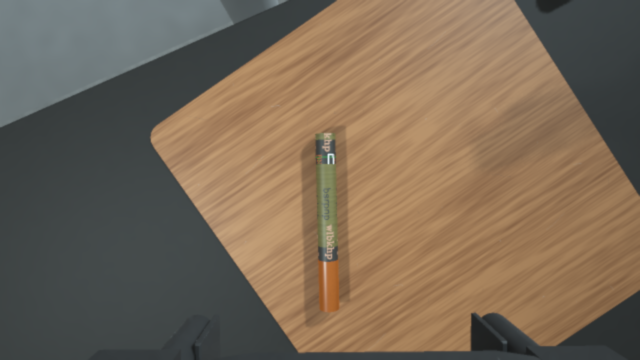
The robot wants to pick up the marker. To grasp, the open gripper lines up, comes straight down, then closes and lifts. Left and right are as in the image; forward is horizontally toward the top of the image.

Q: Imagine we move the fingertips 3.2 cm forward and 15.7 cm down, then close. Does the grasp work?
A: Yes.

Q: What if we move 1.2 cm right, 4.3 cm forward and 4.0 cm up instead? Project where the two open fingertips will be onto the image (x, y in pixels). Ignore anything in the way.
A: [222, 249] and [613, 247]

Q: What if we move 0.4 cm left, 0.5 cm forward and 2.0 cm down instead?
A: [223, 305] and [435, 304]

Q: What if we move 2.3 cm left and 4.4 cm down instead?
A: [199, 294] and [379, 293]

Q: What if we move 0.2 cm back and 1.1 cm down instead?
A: [229, 334] and [457, 332]
